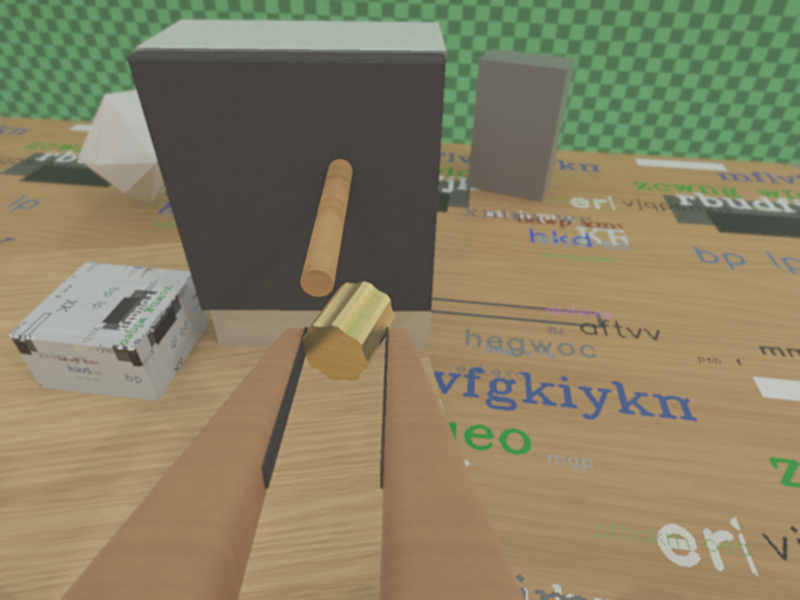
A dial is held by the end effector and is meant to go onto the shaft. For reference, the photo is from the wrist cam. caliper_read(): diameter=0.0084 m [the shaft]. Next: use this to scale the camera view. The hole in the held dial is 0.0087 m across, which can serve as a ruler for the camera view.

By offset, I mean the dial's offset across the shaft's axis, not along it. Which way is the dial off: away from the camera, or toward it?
toward
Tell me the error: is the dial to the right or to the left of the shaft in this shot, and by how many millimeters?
To the right, 12 millimeters
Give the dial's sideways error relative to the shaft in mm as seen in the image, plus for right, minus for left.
+12 mm
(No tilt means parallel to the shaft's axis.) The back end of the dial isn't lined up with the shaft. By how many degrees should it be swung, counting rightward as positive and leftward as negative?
+19°
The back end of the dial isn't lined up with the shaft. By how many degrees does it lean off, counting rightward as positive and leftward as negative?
-19°
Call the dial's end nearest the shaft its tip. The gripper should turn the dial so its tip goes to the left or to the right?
So the tip goes to the left.
